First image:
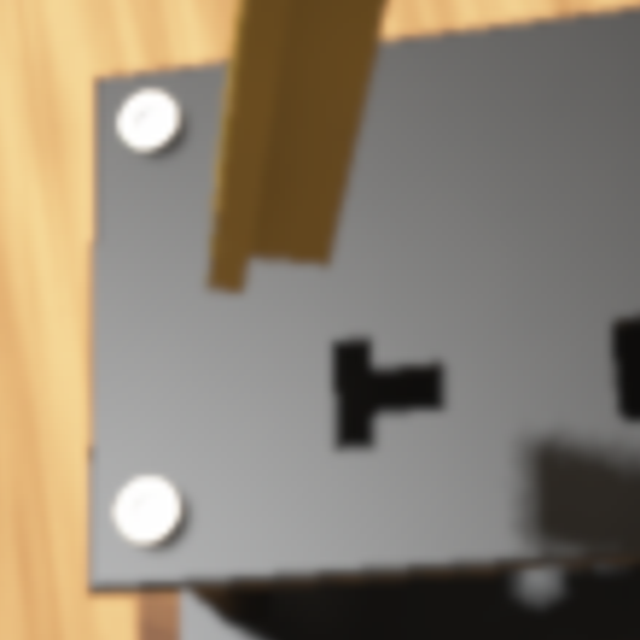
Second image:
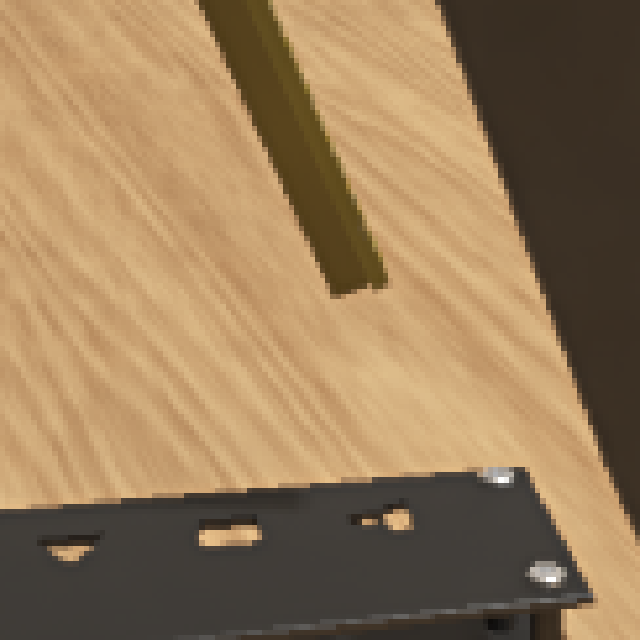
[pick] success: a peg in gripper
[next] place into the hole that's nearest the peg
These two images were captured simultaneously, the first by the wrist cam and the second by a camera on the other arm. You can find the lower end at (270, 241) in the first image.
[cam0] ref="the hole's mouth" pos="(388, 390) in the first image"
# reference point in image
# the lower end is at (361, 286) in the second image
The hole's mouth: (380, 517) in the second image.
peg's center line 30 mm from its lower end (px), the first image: (304, 41)
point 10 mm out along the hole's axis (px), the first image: (356, 345)
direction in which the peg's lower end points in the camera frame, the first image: [0.04, 0.52, 0.85]
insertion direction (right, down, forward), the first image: [0.37, 0.50, 0.78]
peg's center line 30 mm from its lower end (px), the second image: (261, 63)
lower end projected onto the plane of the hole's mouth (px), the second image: (378, 514)
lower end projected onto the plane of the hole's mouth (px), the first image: (390, 403)
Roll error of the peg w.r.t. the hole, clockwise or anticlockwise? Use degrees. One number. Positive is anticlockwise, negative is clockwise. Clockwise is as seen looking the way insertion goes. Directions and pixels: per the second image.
-5
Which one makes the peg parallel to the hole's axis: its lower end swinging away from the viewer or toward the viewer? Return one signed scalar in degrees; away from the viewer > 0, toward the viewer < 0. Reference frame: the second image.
-2
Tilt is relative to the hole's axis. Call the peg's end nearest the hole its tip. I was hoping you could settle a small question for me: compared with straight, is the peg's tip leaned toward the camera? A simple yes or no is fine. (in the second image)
No
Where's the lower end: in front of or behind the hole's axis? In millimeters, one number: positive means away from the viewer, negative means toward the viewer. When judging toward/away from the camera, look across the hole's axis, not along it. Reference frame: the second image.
+1.0
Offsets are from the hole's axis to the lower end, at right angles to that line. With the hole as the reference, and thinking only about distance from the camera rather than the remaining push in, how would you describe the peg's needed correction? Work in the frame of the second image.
Closer to the camera
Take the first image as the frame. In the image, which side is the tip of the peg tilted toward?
Left
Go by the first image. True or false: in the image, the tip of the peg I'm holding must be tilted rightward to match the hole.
True
